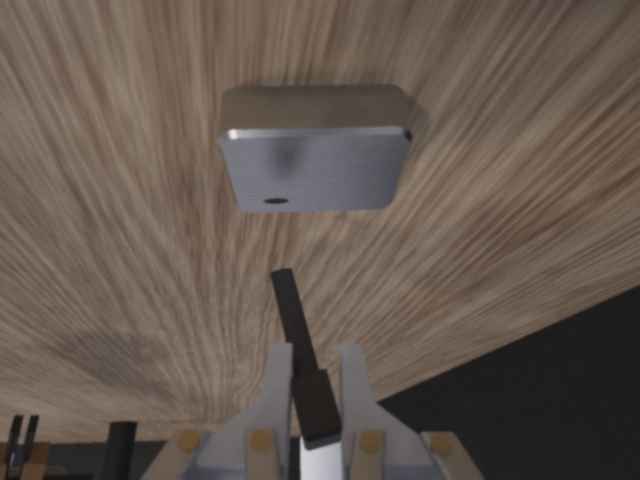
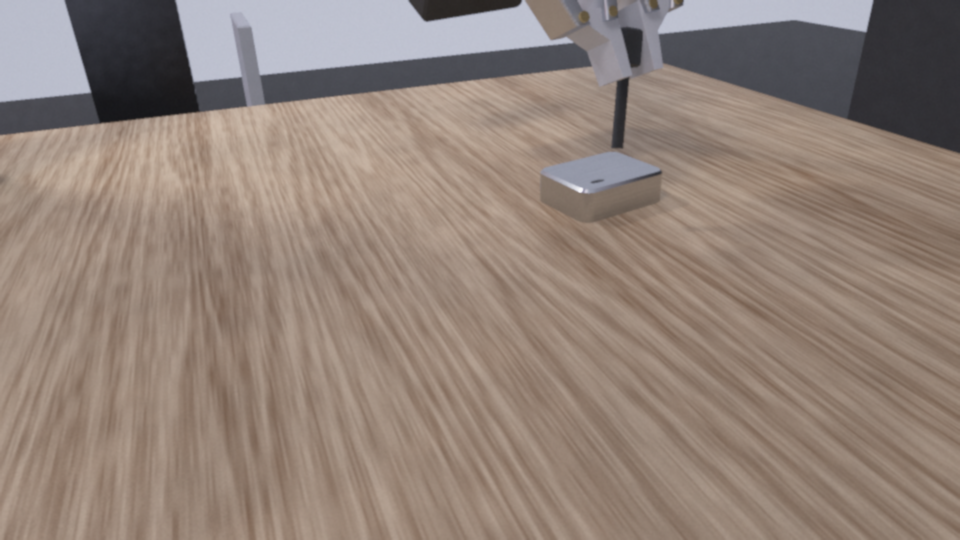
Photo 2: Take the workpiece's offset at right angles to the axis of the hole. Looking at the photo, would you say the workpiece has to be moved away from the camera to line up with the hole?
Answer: Yes

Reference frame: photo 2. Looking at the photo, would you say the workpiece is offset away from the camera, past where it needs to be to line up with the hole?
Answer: No

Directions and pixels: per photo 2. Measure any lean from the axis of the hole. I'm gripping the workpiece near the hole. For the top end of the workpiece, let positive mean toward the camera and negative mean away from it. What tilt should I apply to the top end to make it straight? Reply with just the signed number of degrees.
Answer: 18

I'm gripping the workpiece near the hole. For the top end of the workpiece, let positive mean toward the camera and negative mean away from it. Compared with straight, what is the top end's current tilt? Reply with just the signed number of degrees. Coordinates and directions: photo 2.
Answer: -18

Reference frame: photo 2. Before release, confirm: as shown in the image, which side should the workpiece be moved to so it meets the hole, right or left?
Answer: Left

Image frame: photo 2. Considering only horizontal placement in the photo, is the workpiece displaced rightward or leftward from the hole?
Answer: It's displaced rightward.
